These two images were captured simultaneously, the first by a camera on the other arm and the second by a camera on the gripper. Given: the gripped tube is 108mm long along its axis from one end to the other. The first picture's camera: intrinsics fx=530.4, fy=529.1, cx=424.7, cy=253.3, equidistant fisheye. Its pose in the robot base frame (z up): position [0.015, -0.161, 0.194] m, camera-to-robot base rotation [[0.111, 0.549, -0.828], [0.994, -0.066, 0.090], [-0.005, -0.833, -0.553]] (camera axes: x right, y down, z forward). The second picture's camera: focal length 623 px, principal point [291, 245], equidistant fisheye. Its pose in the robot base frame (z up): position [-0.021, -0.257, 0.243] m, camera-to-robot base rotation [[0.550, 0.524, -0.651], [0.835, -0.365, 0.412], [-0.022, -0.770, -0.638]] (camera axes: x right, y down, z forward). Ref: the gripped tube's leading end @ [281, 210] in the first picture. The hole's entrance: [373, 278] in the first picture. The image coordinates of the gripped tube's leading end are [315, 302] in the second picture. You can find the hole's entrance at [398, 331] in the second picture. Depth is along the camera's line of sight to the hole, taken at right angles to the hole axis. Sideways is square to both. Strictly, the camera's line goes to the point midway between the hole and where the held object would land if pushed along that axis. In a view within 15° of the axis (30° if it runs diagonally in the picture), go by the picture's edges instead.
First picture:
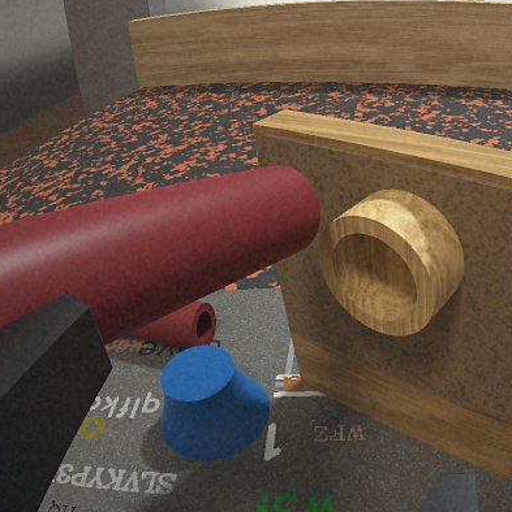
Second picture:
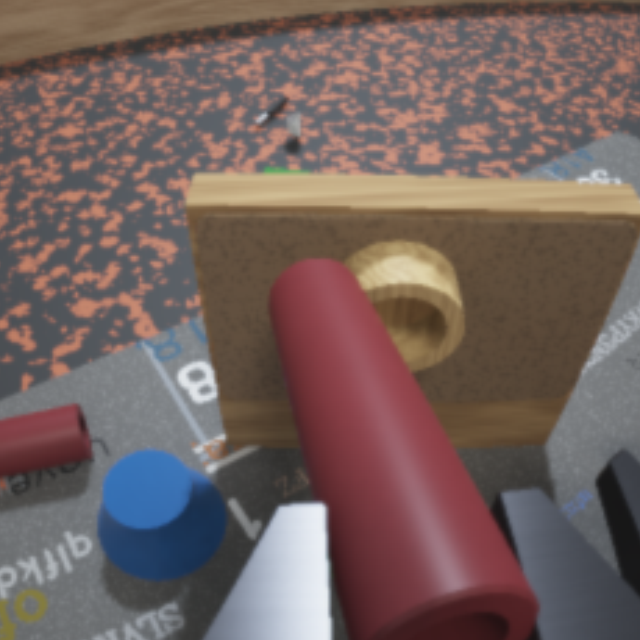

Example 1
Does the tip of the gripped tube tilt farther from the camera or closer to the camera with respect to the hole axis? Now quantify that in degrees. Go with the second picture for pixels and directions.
Farther, 18°

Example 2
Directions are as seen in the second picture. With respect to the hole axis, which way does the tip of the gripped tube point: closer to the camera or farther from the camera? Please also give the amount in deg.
Farther, 18°

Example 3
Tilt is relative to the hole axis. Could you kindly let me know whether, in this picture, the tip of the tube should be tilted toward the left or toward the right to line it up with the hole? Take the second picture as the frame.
The tip should be tilted toward the right.

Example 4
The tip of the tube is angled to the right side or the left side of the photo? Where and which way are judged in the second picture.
It is angled to the left side.

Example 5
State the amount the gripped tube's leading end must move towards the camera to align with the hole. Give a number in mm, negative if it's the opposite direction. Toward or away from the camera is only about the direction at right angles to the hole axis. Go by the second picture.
-22.4

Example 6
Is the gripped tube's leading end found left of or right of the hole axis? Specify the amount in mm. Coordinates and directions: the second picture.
Left, 23.6 mm
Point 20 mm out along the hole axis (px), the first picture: [331, 316]
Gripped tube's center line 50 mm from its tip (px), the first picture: [158, 250]
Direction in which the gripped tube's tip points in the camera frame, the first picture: [0.30, -0.24, 0.92]
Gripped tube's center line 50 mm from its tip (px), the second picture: [357, 409]
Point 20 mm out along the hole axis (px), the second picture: [403, 383]
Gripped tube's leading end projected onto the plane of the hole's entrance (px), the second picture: [316, 282]
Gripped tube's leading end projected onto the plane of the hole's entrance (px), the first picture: [299, 198]

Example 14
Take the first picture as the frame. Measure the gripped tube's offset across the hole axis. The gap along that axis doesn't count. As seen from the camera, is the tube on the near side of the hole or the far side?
far

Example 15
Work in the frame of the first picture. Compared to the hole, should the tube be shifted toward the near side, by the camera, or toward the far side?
Toward the near side, 4.8 mm.
